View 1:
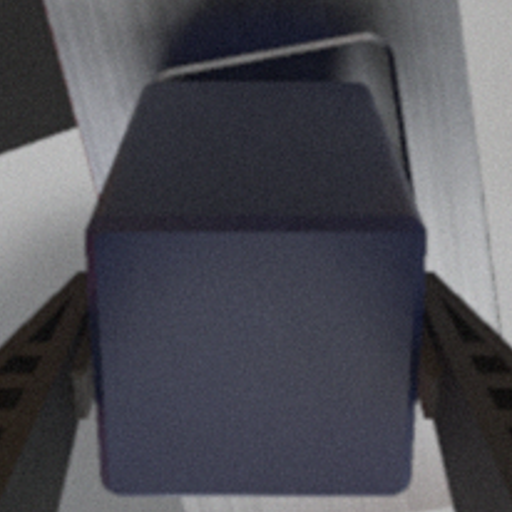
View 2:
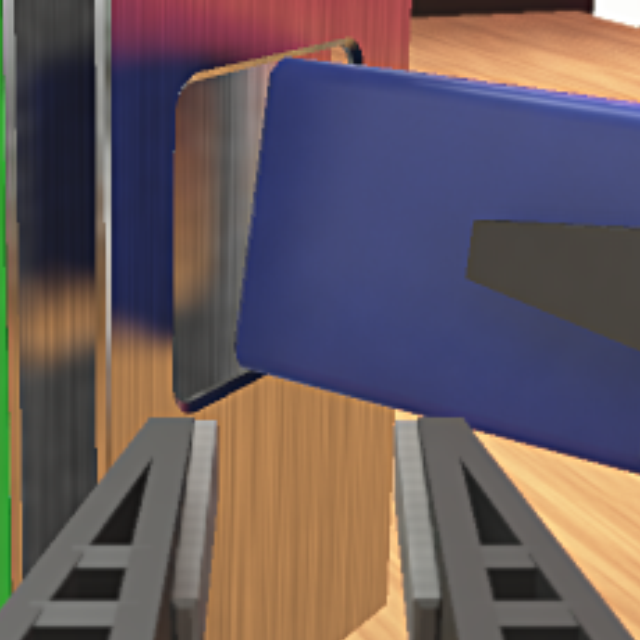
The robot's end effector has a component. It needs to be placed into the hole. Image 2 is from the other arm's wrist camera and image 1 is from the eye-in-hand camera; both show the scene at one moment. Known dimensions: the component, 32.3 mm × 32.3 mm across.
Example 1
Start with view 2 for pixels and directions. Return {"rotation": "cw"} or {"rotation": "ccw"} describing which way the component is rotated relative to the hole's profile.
{"rotation": "cw"}
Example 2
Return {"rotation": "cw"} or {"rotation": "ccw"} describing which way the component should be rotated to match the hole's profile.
{"rotation": "ccw"}
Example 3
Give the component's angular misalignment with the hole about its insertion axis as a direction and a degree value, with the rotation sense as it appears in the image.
clockwise 11 deg
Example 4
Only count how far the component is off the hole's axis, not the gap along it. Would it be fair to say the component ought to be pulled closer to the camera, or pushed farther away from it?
pulled
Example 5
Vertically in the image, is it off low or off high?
High
